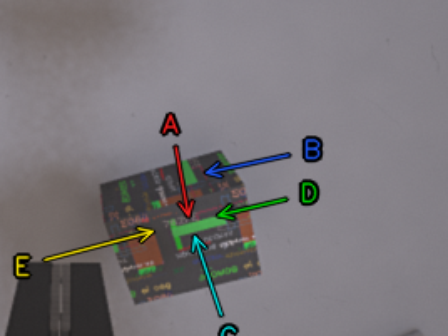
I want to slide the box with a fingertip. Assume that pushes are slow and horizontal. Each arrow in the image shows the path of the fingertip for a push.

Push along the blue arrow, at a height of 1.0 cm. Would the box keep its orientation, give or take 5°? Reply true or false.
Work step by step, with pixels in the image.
The push goes from (288, 155) to (206, 172).
In the image, it goes mostly left.
The center of mass is at (177, 227). Projected to the push's height, it's at (174, 220).
The push's line passes above the center of mass.
Pushing left, above the center of mass, turns it counterclockwise.
Answer: false
